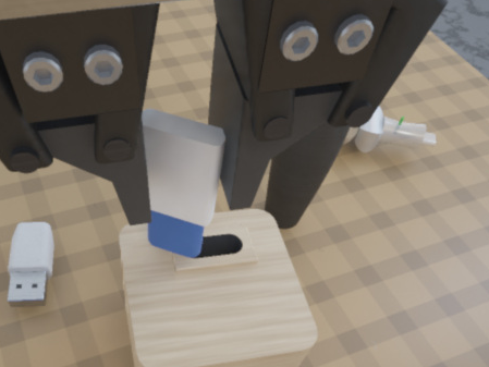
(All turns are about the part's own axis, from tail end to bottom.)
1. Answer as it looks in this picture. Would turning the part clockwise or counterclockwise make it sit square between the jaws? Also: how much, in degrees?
31 degrees counterclockwise
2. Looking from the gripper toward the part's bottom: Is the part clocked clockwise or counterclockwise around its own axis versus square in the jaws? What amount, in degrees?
31 degrees clockwise
